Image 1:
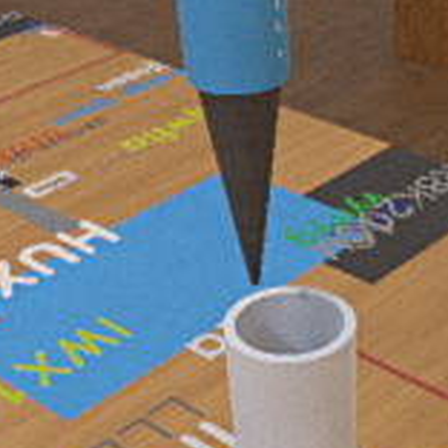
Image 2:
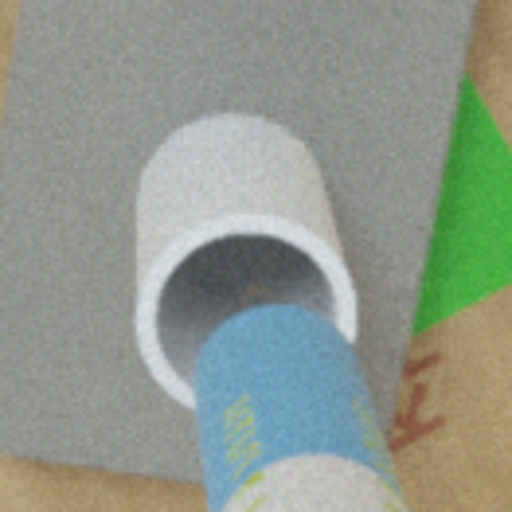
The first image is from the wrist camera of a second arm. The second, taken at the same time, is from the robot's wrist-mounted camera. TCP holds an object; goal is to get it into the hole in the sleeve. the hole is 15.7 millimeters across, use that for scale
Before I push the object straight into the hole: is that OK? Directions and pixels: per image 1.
No. Shift the object 0.44 cm to the right. Then push it straight in.
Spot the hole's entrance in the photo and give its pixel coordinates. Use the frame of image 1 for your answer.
(289, 322)
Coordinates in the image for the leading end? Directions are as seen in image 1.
(255, 283)
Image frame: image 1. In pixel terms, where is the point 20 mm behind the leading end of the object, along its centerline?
(244, 147)
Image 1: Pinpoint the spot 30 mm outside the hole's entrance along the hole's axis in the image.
(278, 124)
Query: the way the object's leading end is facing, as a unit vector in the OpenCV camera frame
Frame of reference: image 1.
[0.02, 0.78, 0.63]
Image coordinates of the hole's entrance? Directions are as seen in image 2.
(245, 319)
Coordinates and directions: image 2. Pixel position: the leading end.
(255, 290)
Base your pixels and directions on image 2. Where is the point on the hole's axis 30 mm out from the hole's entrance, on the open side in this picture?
(258, 414)
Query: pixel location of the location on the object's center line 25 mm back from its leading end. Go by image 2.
(273, 368)
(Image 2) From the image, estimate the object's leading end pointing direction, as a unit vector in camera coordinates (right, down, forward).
[0.18, -0.30, 0.94]
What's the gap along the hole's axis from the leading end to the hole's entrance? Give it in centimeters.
0.73 cm
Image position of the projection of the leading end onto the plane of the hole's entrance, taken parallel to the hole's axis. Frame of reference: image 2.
(252, 270)
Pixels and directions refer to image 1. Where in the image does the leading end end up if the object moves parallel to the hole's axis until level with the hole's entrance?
(258, 327)
